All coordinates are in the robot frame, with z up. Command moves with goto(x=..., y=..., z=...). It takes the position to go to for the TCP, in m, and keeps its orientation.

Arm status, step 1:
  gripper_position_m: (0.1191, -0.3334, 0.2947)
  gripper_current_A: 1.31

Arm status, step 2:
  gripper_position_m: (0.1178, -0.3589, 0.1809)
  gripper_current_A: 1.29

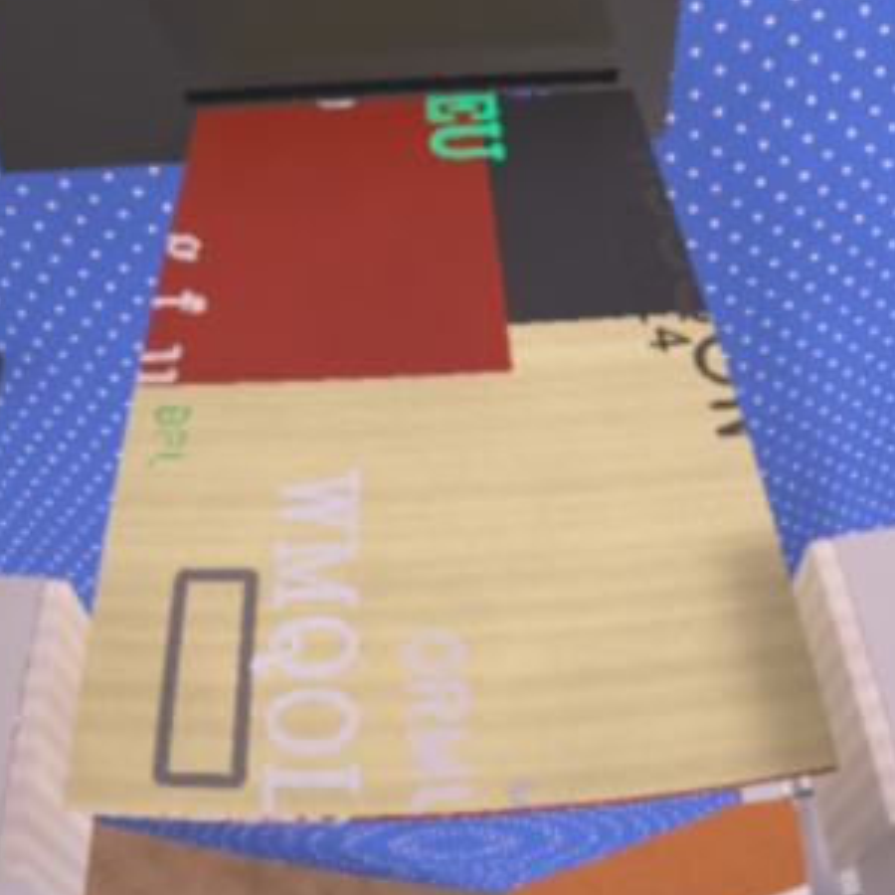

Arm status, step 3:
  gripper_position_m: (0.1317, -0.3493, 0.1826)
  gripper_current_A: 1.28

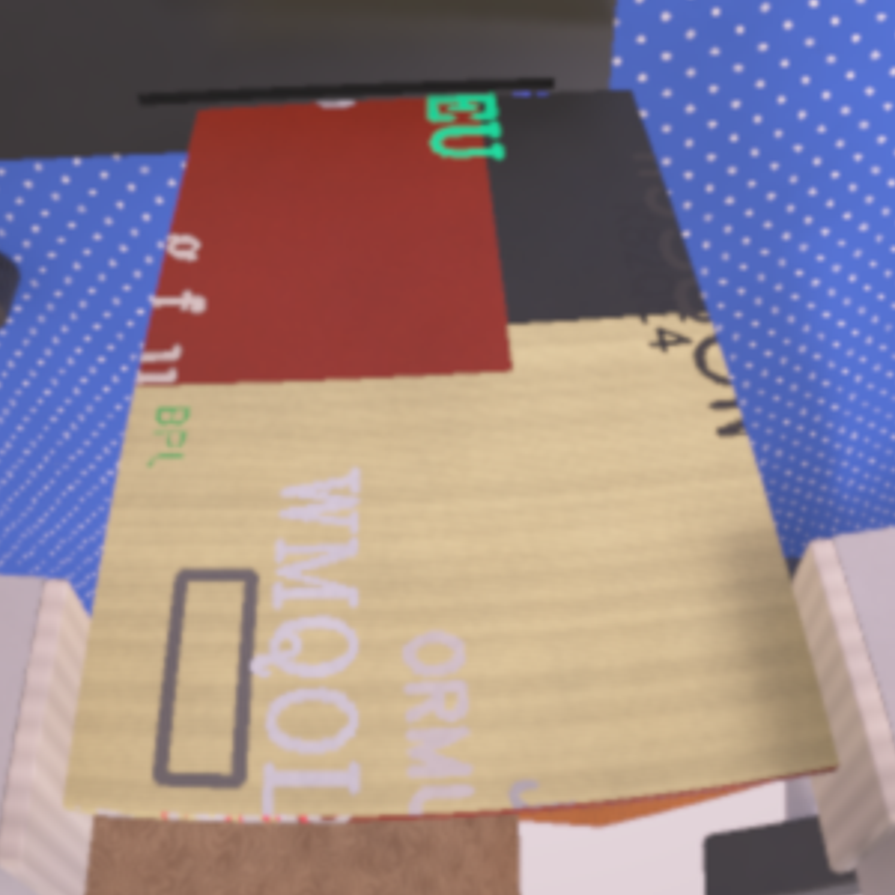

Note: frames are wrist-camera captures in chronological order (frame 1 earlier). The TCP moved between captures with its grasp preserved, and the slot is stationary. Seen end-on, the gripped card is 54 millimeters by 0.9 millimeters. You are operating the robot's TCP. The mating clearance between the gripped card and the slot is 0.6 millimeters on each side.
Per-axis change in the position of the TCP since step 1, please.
(0.0126, -0.0159, -0.1121)
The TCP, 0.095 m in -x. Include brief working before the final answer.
Now at (0.1317, -0.3493, 0.1826)
Move by (-0.0950, 0.0000, 0.0000)
x: 0.1317 - 0.0950 = 0.0367
y: -0.3493 + 0.0000 = -0.3493
z: 0.1826 + 0.0000 = 0.1826
=> goto(x=0.0367, y=-0.3493, z=0.1826)
